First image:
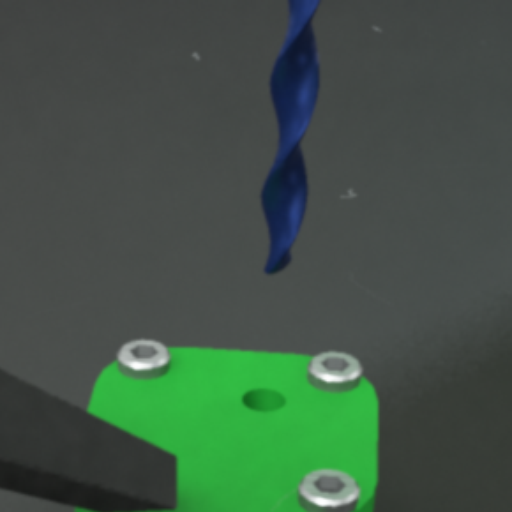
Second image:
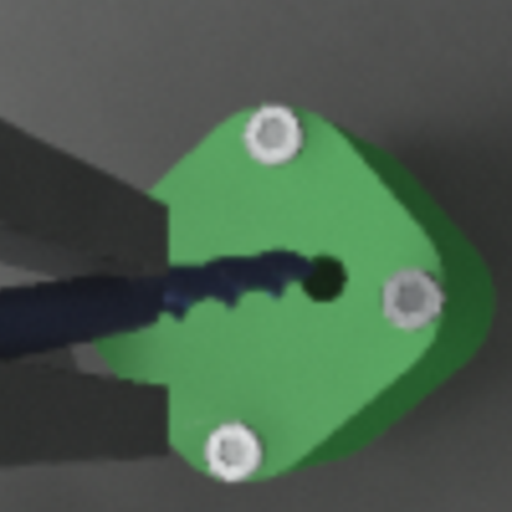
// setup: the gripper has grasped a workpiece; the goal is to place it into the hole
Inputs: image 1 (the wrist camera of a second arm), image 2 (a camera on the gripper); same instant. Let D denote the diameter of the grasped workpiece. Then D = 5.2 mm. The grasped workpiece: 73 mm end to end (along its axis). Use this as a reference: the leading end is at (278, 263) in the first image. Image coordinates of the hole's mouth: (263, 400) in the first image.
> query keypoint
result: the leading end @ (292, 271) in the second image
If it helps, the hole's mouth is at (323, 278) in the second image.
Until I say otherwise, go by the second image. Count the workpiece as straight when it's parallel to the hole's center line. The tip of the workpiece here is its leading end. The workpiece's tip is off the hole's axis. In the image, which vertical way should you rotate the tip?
Down
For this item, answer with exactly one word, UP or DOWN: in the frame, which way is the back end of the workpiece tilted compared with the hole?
DOWN
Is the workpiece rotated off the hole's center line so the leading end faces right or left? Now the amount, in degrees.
5° right
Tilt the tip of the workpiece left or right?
Left
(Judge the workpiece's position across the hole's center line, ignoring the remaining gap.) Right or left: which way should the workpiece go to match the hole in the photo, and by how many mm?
Left, 1 mm
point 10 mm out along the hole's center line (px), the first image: (269, 326)
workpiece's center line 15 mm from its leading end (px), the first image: (289, 141)
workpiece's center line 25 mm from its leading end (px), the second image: (204, 287)
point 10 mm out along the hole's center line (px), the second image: (302, 275)
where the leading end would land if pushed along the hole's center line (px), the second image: (330, 278)
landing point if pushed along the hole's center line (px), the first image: (268, 397)
